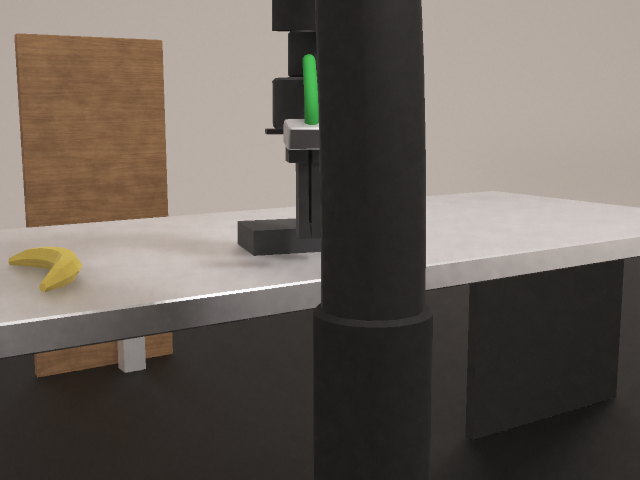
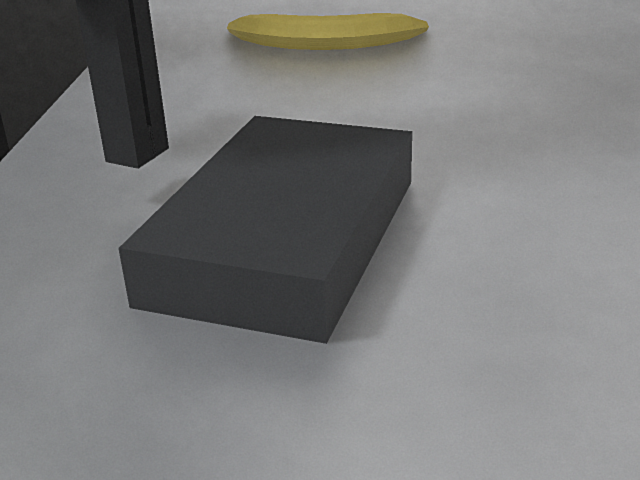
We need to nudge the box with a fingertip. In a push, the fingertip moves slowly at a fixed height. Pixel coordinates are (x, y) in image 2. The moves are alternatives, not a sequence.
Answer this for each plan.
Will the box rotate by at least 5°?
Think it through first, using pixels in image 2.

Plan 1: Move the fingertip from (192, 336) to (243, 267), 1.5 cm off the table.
Center of mass: (284, 211)
Looking along the push, its line passes 0.1 cm right of the center of mass.
That leaves almost no lever to turn it.
Answer: No.

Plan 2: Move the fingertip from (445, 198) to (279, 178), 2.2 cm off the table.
Center of mass: (284, 211)
Looking along the push, its line passes 1.8 cm right of the center of mass.
Pushing on the right turns it counterclockwise.
Answer: Yes.

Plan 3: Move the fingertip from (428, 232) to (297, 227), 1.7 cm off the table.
Center of mass: (284, 211)
Looking along the push, its line passes 1.8 cm left of the center of mass.
Pushing on the left turns it clockwise.
Answer: Yes.
